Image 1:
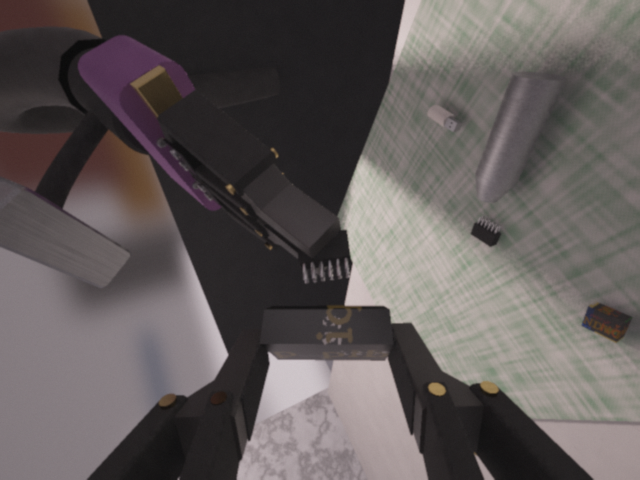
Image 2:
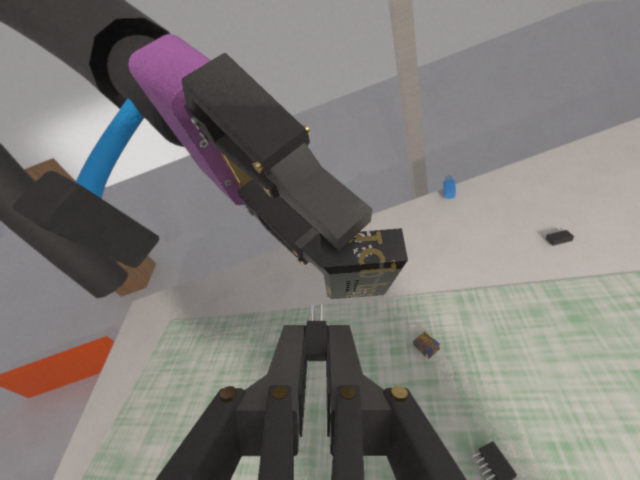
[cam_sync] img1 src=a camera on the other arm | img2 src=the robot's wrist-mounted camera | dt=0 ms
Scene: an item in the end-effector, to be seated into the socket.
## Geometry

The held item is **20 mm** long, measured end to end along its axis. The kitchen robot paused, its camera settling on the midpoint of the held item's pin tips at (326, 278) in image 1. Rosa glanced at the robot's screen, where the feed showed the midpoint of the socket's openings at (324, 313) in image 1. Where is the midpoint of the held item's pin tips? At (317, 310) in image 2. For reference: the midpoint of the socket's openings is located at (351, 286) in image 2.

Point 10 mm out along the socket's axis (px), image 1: (324, 292)
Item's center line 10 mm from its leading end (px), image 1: (324, 256)
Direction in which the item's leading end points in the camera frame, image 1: [0.08, 0.87, -0.49]
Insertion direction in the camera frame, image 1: [-0.02, 0.84, -0.54]
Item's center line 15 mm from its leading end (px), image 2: (316, 345)
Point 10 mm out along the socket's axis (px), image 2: (354, 308)
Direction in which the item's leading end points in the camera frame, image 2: [0.00, -0.88, 0.48]
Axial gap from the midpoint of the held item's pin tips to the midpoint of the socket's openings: 9.1 mm
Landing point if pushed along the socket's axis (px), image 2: (315, 290)
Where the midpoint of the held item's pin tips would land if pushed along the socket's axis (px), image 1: (326, 299)

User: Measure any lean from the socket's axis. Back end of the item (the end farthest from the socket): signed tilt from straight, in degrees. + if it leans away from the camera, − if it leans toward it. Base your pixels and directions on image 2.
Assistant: -6°

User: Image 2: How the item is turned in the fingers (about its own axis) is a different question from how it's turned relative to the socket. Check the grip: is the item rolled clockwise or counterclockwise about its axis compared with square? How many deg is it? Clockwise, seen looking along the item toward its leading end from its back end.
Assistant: 0°

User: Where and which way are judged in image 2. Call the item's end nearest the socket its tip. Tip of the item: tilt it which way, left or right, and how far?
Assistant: 4° to the left

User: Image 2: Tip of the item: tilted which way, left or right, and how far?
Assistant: 4° to the right

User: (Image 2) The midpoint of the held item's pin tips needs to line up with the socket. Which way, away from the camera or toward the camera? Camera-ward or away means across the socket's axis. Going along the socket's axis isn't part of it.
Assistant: Toward

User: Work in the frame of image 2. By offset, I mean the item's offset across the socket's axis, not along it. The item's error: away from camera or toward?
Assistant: Away from the camera.

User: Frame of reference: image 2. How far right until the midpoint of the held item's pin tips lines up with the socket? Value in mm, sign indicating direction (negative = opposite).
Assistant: 16.4

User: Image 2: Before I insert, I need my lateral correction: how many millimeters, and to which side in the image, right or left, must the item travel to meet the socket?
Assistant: 16.4 mm, right
